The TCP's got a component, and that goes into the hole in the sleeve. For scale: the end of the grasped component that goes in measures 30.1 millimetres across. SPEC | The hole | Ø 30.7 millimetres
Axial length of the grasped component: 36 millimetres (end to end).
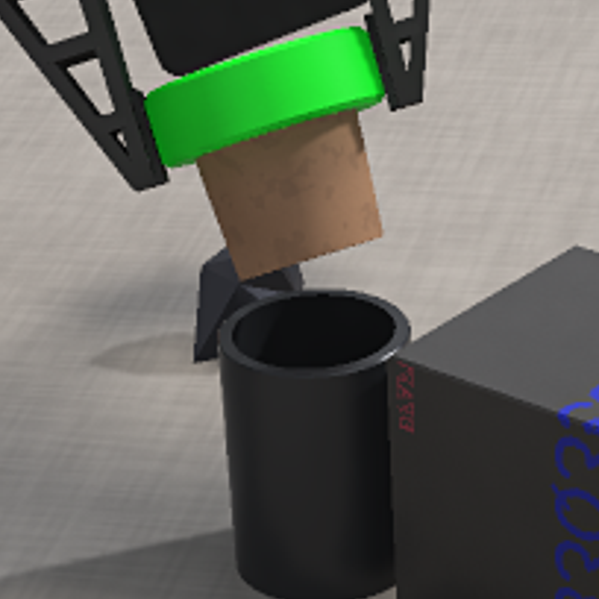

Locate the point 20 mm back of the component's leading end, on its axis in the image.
[279, 150]
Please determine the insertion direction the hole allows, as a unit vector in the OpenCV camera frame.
[0.06, 0.79, 0.61]
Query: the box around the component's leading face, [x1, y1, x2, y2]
[240, 236, 383, 281]
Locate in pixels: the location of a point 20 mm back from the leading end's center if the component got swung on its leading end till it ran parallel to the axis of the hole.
[305, 154]
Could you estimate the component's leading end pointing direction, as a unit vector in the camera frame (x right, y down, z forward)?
[0.29, 0.93, 0.21]
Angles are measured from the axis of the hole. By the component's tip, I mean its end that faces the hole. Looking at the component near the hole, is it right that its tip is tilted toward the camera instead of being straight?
Yes
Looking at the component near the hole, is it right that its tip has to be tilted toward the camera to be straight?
No
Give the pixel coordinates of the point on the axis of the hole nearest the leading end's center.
[309, 256]
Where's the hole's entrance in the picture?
[313, 330]
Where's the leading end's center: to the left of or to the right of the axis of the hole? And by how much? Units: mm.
0 mm
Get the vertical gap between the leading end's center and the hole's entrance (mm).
15
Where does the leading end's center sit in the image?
[312, 258]
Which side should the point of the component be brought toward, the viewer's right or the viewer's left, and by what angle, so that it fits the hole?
The viewer's left, 13°
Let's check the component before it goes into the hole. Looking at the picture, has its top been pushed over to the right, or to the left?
Left
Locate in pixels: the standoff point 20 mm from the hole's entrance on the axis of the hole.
[307, 230]
